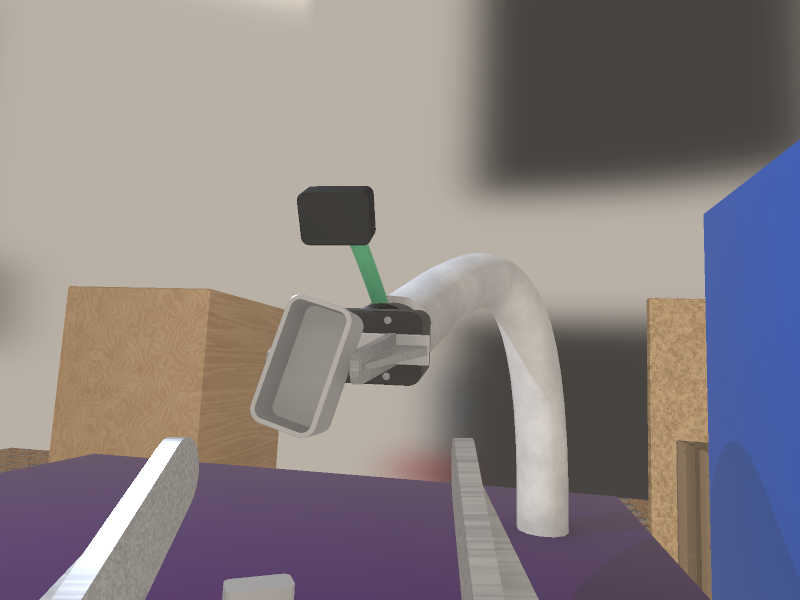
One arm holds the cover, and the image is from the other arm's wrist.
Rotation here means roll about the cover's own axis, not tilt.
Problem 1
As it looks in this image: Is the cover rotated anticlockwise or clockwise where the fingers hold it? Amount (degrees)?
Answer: 16° clockwise
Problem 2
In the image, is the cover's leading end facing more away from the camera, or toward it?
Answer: toward
